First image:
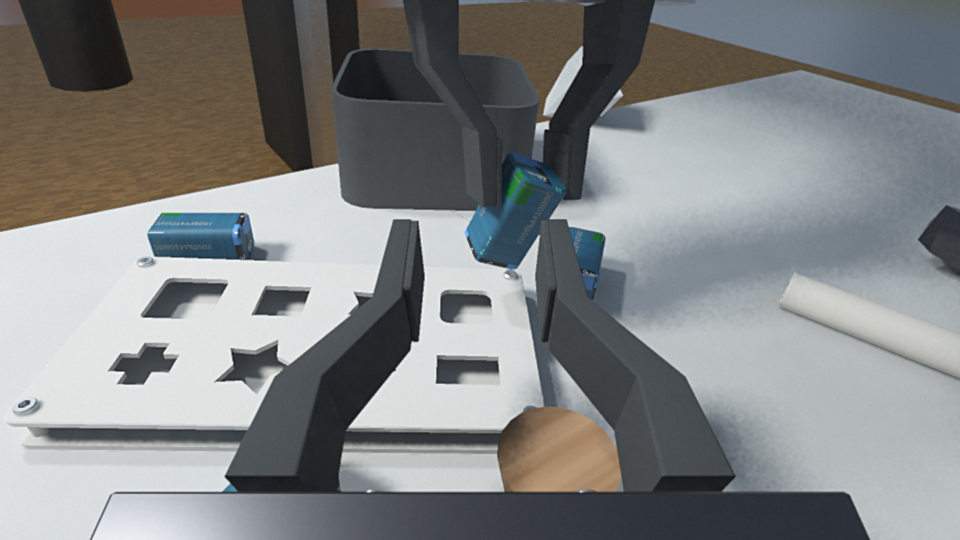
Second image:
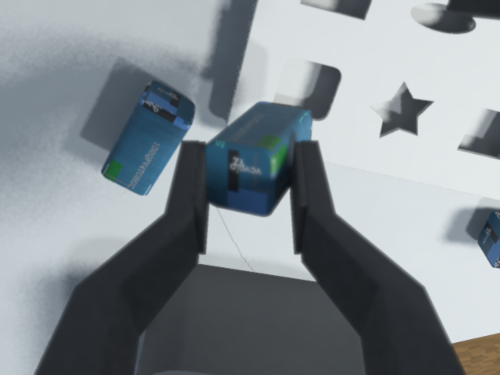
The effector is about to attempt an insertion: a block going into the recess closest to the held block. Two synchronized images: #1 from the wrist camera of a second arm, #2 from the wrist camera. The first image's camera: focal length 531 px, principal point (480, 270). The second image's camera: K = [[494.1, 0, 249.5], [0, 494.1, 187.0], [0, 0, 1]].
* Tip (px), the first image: (489, 251)
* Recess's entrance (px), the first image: (466, 306)
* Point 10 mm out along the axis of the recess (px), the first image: (467, 287)
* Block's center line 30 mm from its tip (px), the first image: (525, 192)
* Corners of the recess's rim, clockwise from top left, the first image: (440, 289), (491, 290), (494, 324), (439, 323)
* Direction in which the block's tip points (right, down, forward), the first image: [-0.44, 0.74, 0.51]
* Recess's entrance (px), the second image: (306, 90)
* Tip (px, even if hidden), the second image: (282, 132)
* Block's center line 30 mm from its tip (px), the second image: (250, 167)
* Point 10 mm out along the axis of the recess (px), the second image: (309, 101)
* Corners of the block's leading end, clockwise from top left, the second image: (256, 102), (311, 109), (307, 162), (255, 153)
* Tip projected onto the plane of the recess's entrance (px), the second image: (278, 105)
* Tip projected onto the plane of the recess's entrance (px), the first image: (485, 294)
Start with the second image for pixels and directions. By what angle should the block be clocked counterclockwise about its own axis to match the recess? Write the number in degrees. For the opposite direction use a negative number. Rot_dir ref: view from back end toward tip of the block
-14
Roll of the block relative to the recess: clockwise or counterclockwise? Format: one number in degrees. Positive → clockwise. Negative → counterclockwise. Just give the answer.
-14
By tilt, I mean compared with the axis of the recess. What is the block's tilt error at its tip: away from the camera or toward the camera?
The tip is off by 10° away from the camera.
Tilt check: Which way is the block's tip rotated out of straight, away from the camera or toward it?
The tip is rotated 10° away from the camera.
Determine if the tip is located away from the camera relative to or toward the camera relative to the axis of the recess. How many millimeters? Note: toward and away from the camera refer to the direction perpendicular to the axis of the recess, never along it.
Away, 4 mm
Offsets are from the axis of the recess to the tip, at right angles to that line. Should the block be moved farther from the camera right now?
No
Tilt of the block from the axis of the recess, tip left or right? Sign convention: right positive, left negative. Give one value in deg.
19
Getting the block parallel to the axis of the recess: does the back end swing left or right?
Right
